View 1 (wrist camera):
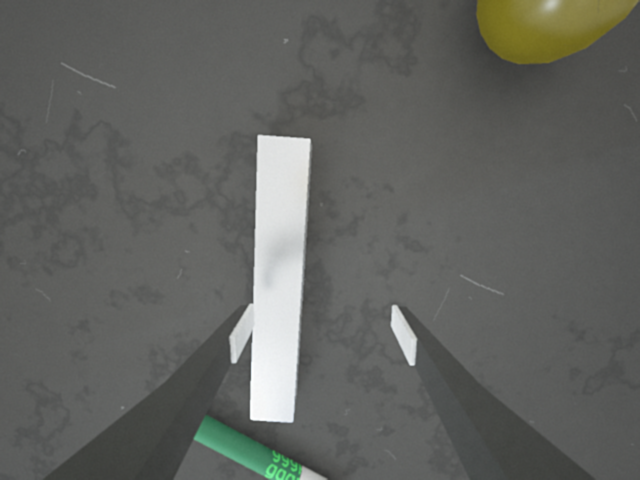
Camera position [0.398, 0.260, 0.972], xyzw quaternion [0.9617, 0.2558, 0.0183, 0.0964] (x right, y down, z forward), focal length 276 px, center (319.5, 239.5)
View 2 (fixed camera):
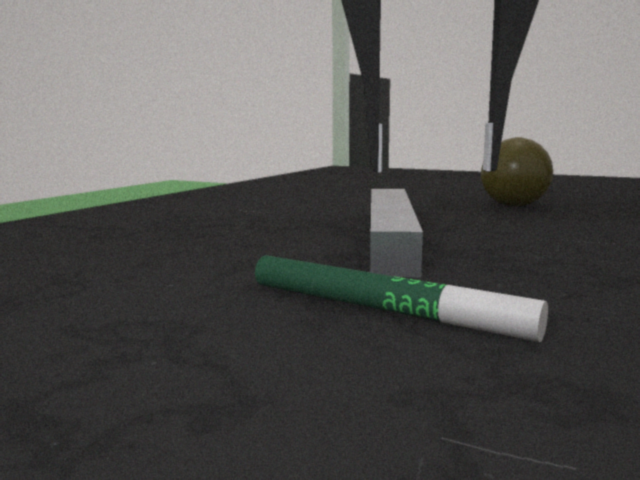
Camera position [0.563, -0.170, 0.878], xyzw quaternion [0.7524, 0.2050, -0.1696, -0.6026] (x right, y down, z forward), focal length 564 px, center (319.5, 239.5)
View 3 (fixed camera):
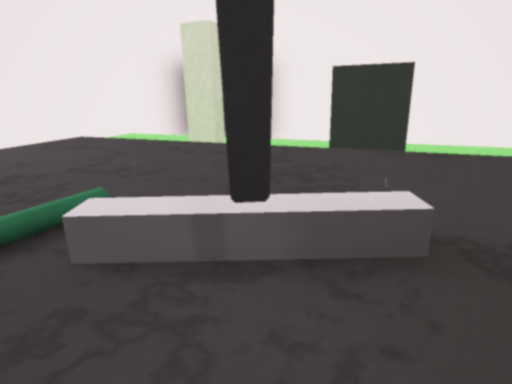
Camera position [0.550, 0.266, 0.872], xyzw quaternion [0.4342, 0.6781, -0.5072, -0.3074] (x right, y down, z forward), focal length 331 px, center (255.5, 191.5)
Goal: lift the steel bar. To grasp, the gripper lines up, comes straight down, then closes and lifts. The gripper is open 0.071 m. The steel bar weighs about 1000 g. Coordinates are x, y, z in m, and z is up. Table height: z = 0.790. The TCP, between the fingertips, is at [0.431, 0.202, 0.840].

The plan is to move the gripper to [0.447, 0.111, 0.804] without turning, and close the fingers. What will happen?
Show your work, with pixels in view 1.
Open fingertips: [229, 405] and [329, 406]
Their height above the table: 0.014 m
Way in: clear.
The fingers overlap it by 0.012 m from their tips.
Width at the pads: 0.027 m
Once gripped, the pads press on it head-on.
Weight: about 1000 g
Center of mass: [280, 286], 0.088 m horizontally from the middle of where it's gripped
That's more twist than the pads can resist.
Answer: It swings in the fingers, since they grip too far from its center of mass.
